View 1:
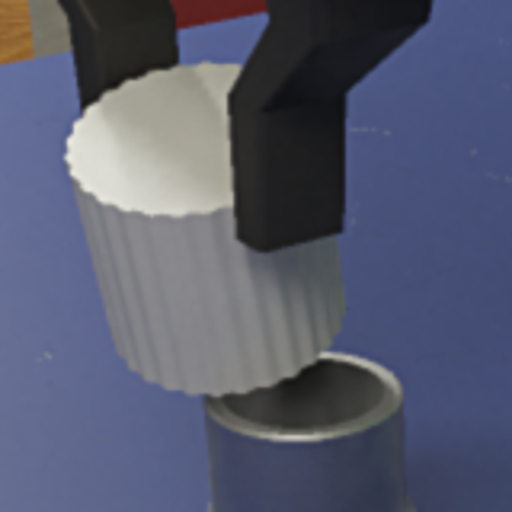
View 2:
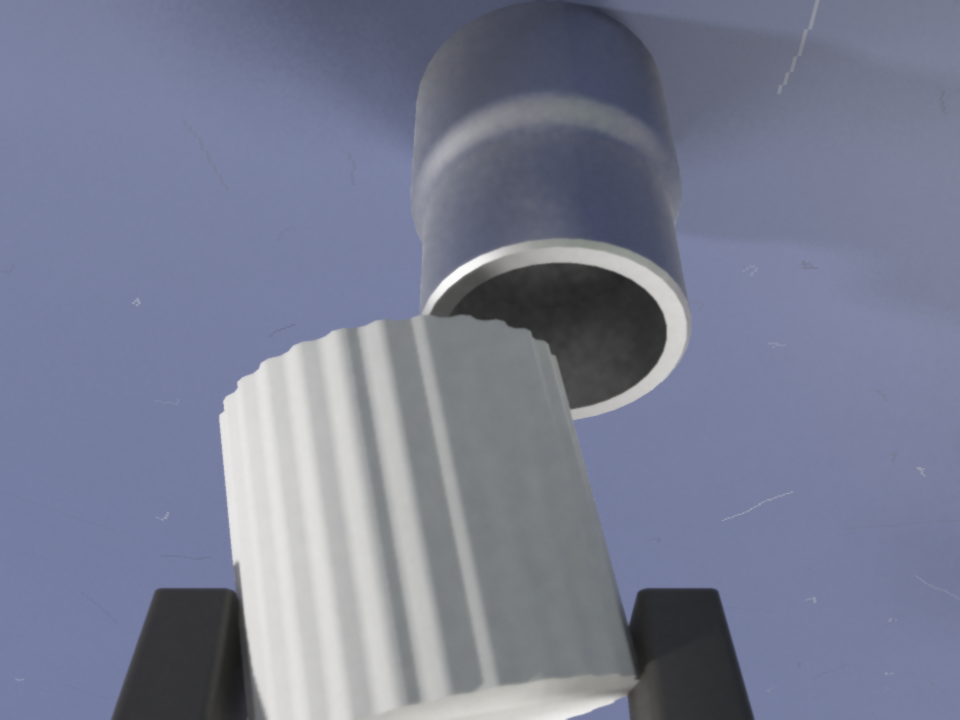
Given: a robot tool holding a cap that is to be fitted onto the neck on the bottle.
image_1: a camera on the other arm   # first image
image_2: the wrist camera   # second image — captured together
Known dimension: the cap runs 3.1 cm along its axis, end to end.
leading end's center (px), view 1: (229, 315)
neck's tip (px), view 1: (303, 391)
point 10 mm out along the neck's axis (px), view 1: (300, 325)
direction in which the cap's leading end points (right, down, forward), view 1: [0.05, 0.67, 0.74]
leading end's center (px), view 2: (393, 403)
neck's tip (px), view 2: (554, 343)
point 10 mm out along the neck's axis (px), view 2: (559, 421)
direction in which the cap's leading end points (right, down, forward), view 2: [-0.20, -0.87, 0.44]
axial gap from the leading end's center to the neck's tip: 6.3 mm
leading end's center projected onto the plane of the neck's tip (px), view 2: (396, 355)
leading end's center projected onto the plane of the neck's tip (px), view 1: (232, 355)

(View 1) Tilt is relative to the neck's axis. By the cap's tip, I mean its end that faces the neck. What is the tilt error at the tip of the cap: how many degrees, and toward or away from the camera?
17° away from the camera

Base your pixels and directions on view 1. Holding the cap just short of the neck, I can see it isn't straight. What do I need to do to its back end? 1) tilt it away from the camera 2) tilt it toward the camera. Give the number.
1

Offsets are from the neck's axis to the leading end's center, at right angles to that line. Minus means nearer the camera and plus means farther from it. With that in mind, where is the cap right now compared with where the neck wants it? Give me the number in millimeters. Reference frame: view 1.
+13.1 mm

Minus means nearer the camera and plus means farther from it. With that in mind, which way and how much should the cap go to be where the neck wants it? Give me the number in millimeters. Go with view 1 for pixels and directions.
-13.1 mm

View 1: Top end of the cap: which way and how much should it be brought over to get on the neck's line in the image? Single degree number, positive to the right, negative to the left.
5°

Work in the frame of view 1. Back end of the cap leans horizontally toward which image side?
Left
